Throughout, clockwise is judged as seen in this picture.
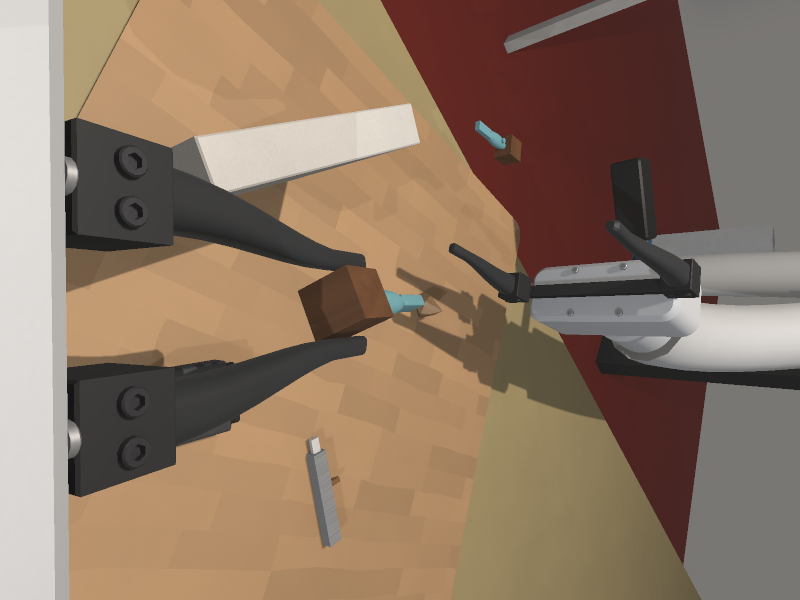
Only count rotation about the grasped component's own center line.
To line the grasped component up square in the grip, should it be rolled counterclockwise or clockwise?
clockwise

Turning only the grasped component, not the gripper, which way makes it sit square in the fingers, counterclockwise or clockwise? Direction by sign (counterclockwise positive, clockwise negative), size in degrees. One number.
-23
